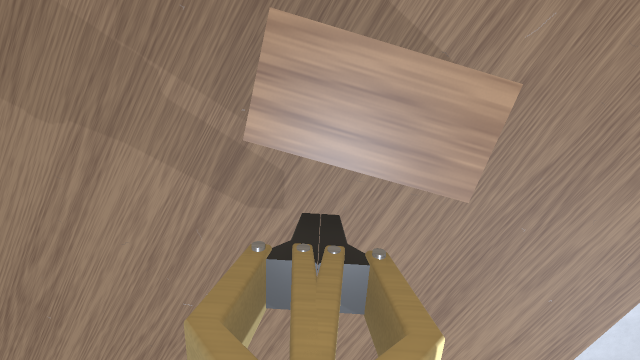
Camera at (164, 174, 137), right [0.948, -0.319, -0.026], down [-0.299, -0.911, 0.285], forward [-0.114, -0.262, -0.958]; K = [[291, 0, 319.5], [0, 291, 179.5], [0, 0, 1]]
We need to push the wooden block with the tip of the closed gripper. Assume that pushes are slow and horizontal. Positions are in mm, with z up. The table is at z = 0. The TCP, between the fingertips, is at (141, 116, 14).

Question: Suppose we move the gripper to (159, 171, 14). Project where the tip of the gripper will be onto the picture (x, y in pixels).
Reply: (319, 103)

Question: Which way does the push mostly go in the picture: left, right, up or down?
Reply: up

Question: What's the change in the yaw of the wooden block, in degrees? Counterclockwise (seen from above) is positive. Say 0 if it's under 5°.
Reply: -31

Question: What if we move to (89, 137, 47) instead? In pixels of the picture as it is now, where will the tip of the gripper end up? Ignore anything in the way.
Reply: (164, 265)

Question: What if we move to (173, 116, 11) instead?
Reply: (384, 210)
